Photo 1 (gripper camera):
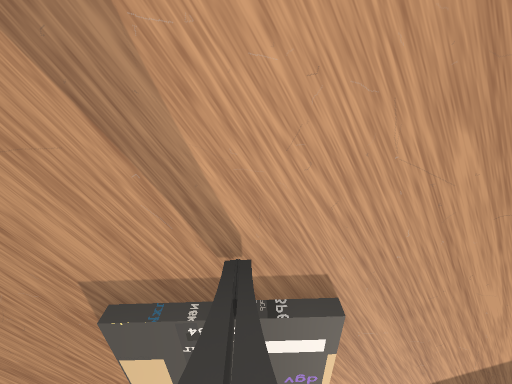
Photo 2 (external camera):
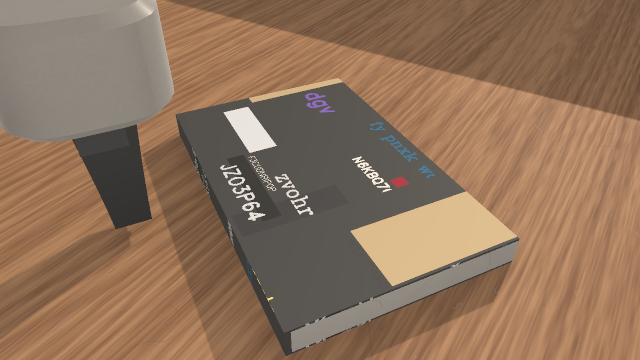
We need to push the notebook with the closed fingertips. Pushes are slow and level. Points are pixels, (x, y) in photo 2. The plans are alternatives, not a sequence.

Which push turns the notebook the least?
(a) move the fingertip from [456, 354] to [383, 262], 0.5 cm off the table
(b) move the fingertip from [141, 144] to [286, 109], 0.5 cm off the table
(a)
